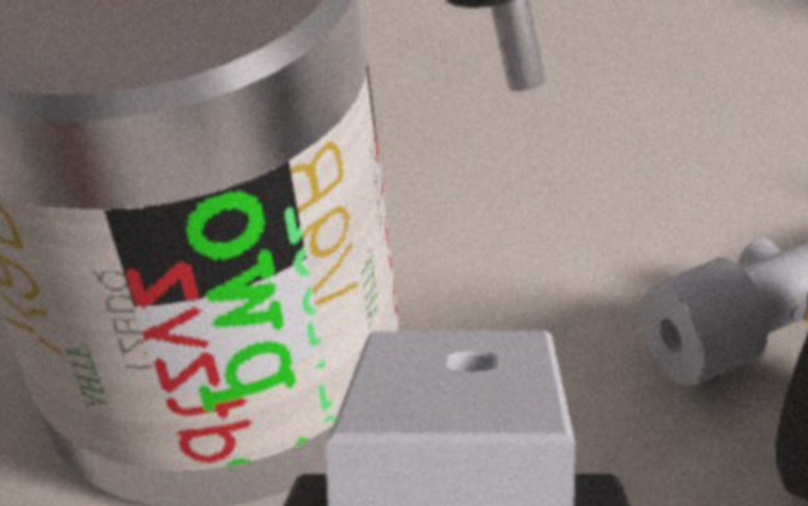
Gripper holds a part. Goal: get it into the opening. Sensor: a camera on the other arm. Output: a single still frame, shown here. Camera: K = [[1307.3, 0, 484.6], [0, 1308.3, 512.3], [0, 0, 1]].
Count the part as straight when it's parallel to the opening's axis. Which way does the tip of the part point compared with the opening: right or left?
Right
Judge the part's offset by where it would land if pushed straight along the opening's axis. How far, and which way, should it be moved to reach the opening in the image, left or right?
4.6 mm left
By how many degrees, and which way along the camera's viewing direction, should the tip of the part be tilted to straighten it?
14.0° toward the camera
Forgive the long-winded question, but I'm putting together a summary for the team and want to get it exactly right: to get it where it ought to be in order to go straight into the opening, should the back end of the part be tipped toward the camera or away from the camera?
Away
